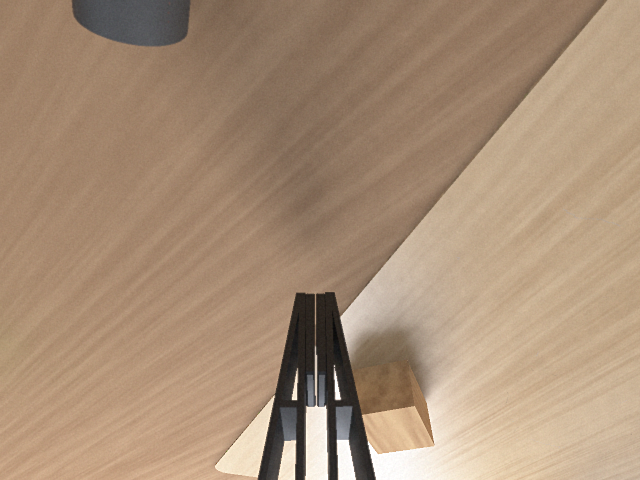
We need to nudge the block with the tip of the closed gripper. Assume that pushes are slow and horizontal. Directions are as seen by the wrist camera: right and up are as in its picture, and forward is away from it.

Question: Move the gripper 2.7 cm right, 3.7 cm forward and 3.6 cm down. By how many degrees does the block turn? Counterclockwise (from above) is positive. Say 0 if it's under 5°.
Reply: -19
